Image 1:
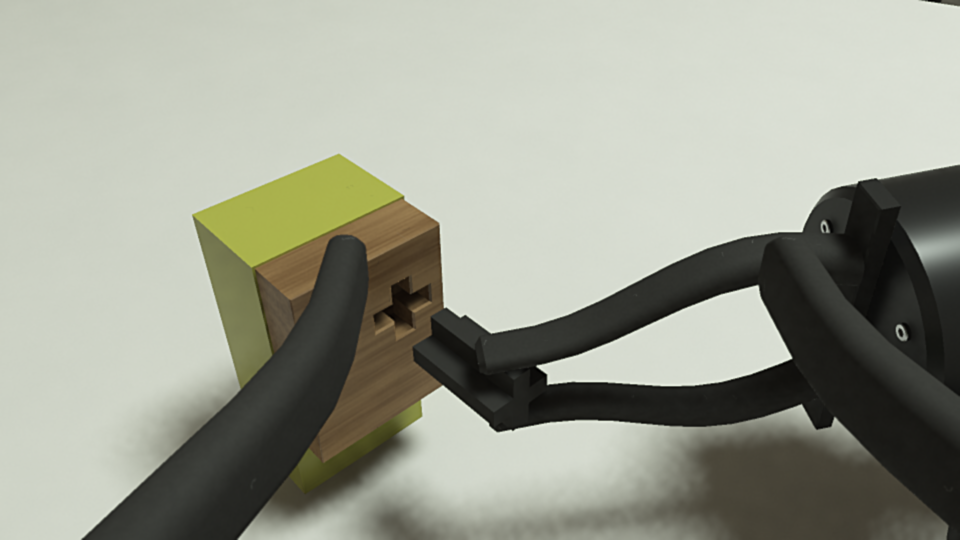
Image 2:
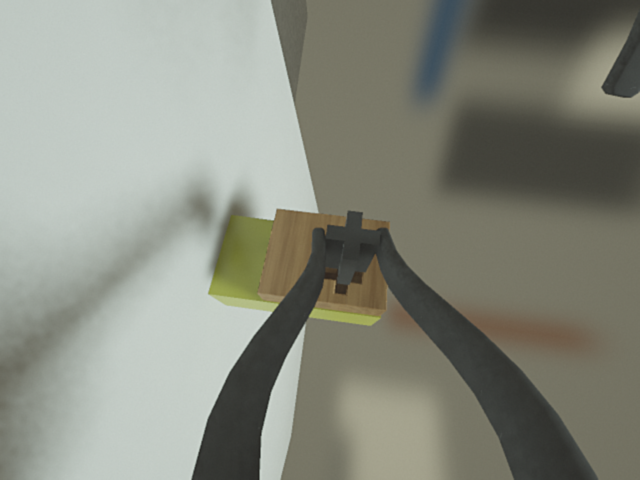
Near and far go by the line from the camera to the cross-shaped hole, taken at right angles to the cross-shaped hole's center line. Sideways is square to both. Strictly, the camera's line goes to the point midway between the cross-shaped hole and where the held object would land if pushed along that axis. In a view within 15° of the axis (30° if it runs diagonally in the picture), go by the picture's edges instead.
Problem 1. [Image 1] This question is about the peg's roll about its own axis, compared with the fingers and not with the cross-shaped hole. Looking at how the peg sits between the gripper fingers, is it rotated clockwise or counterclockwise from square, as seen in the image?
Clockwise
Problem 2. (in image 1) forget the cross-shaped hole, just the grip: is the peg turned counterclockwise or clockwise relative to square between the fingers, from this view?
clockwise
